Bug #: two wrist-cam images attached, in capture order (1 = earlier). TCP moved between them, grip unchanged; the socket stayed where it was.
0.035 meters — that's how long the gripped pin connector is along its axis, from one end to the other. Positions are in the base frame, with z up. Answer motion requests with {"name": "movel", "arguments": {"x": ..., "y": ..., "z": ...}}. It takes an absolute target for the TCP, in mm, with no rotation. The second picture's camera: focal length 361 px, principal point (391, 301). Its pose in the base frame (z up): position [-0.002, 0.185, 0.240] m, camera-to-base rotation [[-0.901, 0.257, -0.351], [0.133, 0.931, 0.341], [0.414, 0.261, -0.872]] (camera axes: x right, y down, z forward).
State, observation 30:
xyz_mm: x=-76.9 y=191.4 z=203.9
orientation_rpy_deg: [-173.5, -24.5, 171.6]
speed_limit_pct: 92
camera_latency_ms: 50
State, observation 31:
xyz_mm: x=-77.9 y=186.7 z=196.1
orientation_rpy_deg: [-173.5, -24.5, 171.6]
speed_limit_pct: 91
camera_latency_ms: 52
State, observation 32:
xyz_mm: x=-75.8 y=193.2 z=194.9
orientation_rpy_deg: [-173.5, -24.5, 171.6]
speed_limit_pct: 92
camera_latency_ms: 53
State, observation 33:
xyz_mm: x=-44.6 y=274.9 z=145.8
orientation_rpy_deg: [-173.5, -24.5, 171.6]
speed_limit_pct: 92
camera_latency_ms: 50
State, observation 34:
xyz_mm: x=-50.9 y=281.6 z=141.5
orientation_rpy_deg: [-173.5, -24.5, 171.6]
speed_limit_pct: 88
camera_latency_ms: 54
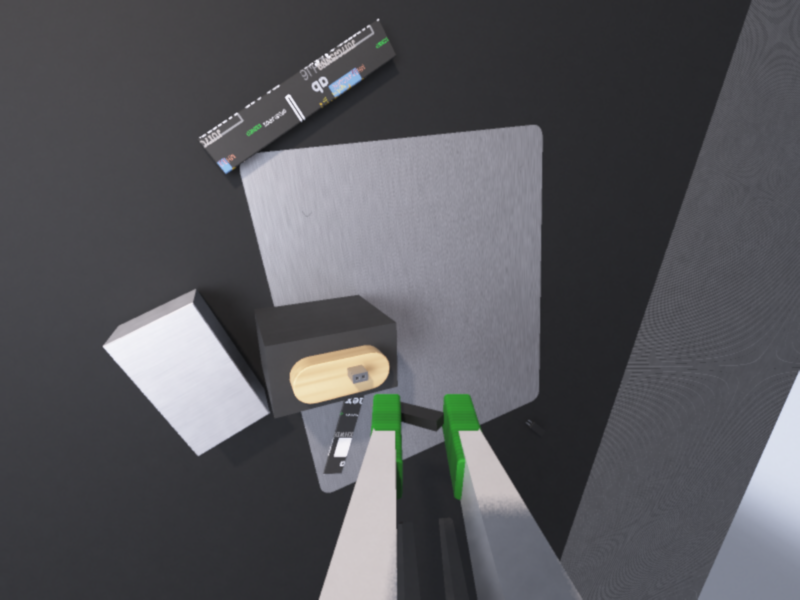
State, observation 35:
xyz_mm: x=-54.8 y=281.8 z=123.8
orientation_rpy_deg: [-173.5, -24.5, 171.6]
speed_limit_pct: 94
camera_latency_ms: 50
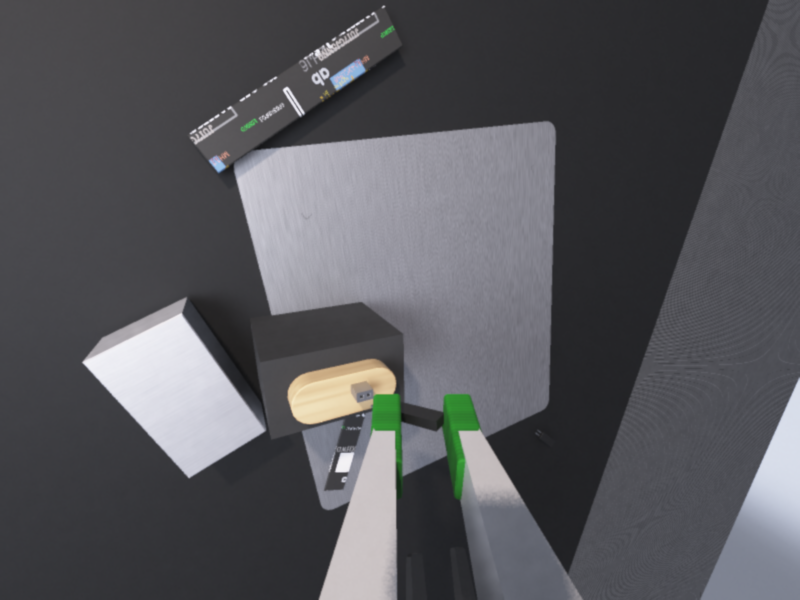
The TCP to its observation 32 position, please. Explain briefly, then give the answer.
Now at x=-54.8 y=281.8 z=123.8
Move by x=-21.0 y=-88.6 z=71.1
x: -54.8 - 21.0 = -75.8
y: 281.8 - 88.6 = 193.2
z: 123.8 + 71.1 = 194.9
Answer: {"name": "movel", "arguments": {"x": -75.8, "y": 193.2, "z": 194.9}}
